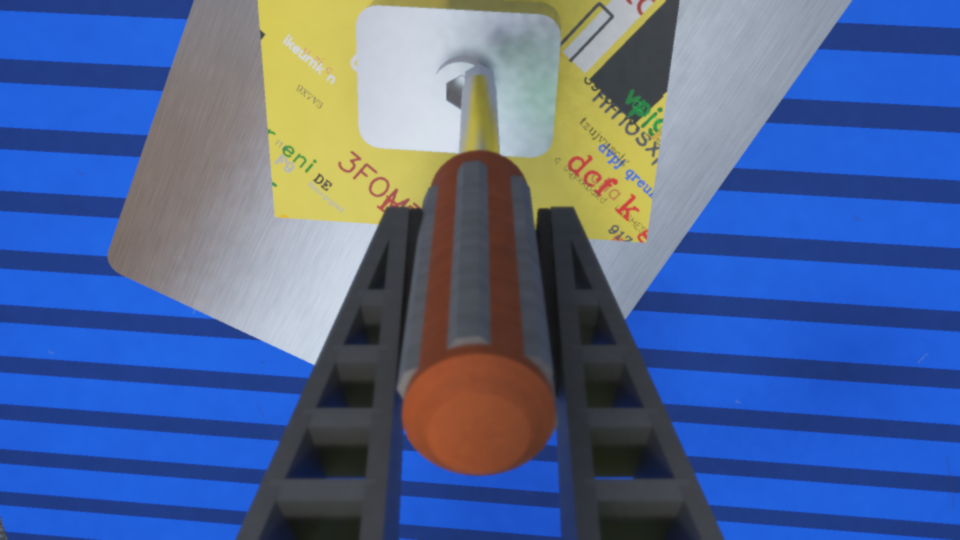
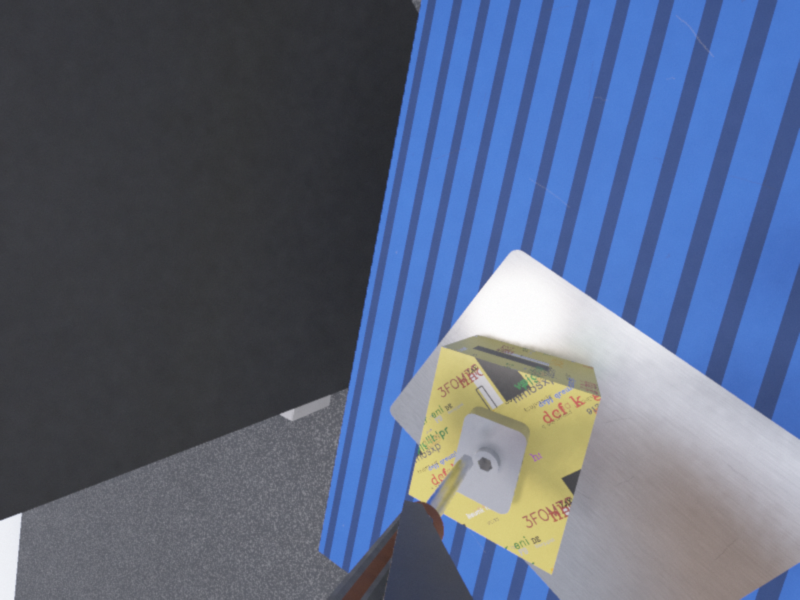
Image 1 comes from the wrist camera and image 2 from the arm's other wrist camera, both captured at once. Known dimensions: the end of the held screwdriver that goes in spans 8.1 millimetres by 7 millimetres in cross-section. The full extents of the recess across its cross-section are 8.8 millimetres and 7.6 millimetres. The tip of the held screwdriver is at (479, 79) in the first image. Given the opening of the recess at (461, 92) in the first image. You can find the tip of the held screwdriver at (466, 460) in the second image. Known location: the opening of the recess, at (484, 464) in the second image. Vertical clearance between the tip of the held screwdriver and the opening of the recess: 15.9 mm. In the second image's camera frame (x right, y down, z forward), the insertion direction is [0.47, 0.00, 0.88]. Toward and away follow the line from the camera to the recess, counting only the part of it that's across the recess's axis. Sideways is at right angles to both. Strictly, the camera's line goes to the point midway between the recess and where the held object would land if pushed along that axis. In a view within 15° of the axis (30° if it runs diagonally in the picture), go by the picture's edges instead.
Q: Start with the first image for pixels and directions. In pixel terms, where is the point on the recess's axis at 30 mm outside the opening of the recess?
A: (448, 128)
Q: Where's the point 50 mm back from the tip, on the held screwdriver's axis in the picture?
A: (479, 154)
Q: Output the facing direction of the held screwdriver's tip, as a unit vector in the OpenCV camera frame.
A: [0.00, -0.48, 0.87]
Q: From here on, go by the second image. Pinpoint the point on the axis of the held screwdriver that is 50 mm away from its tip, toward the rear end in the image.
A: (439, 501)
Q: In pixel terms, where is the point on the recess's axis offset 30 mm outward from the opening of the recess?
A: (471, 489)
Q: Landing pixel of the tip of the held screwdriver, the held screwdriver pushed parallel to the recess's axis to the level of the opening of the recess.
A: (474, 450)
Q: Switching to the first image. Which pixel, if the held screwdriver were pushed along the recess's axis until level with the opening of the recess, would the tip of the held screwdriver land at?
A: (484, 63)
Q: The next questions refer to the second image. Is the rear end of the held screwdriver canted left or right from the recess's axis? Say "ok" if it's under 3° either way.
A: ok
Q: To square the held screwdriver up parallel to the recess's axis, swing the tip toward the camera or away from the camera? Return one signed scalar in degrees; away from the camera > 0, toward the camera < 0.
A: -5
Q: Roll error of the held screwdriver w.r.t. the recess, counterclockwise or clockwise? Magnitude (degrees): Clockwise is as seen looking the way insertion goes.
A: Counterclockwise, 2°
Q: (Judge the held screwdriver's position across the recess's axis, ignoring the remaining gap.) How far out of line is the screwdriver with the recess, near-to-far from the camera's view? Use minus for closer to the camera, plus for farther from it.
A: -3 mm
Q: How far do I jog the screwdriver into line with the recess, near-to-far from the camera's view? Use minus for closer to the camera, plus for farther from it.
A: +3 mm
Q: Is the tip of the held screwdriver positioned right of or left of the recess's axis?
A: Left
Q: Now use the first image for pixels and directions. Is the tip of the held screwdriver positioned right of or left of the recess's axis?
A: Right
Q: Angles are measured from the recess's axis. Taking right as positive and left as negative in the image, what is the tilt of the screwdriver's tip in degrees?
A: -5°
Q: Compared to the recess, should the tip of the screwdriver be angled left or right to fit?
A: Right.
